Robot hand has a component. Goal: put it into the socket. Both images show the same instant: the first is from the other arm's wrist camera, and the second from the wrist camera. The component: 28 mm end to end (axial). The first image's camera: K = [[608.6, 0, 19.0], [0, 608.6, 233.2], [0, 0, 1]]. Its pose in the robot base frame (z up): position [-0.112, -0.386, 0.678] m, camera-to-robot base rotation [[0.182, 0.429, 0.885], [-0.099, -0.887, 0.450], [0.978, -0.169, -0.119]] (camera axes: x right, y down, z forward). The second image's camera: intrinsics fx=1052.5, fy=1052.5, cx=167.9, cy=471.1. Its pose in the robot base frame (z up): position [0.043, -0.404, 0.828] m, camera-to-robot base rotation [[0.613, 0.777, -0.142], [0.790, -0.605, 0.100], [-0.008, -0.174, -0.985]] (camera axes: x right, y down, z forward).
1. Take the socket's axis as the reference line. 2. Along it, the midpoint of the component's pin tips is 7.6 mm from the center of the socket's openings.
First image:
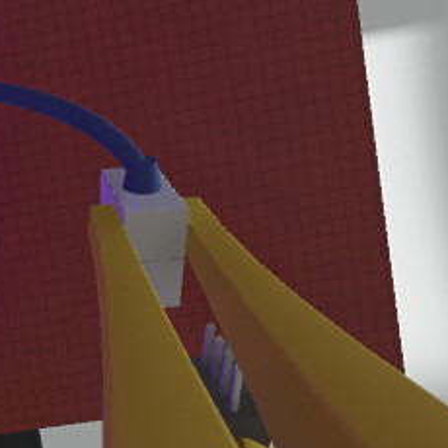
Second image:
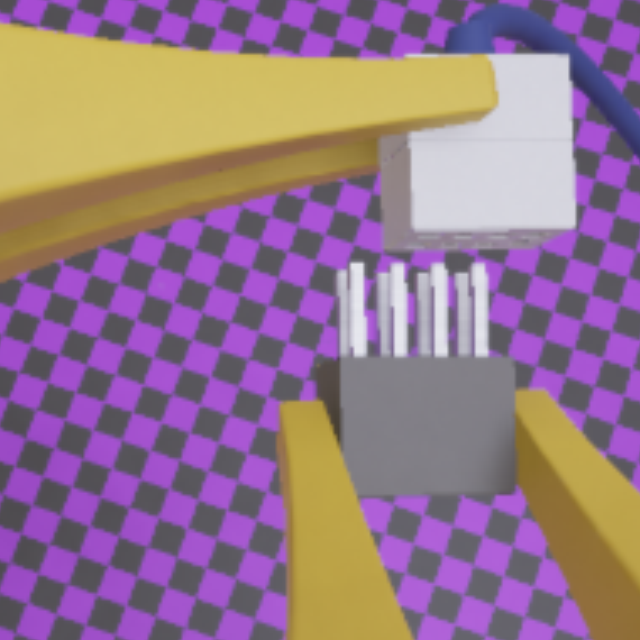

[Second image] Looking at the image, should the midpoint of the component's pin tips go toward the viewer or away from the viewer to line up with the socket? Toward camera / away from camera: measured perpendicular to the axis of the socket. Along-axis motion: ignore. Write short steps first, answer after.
The second image: tip at [409, 269], socket at [476, 240]
The first image: tip at [235, 344], socket at [136, 281]
Let g be the gap along the axis, d the offset away from the second image's camera, and s the offset to the right in the second image
s ≈ -8.7 mm
In the second image it looks 2.7 mm out along the axis: 0.98 g + 0.21 d + 0.01 s = 2.7
In the first image it looks 21.7 mm across the axis (right is positive): -1.0 d + 0.09 s = 21.7
Solving: g = 7.7 mm, d = -22.5 mm
Final answer: Away
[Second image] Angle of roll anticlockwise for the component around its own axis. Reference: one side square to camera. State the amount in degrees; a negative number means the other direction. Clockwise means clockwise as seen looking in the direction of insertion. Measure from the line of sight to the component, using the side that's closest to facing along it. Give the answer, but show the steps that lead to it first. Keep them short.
Across its tip, its midline runs from [342, 269] to [474, 269]
Square to the camera, that would run from [340, 273] to [480, 264]
So it's rolled about 20° clockwise
Final answer: -20
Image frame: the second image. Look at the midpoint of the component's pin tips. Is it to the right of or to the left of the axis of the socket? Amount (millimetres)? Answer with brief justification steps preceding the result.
Tip at [409, 269], socket at [476, 240]
Gap along the axis ≈ 7.6 mm
Pushed straight in, it lands at [406, 207]
Its miss has a component of 68.1 px to the left
Scale that way ≈ 7.84 px/mm
Offset = 68.1 / 7.84 = 8.7 mm
Final answer: Left, 8.7 mm
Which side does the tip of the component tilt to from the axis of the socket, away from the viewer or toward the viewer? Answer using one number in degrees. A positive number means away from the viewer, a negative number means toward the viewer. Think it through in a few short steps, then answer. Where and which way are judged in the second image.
If it were straight, the component would be seen about 79° from end-on
It's seen about 79° from end-on
Its tail end leans 79 - 79 = 0°
Final answer: 0
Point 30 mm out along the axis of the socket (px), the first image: [131, 380]
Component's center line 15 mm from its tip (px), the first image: [227, 397]
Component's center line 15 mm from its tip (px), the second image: [411, 391]
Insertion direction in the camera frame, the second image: [-0.04, -1.00, 0.01]
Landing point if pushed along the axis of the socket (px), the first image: [239, 315]
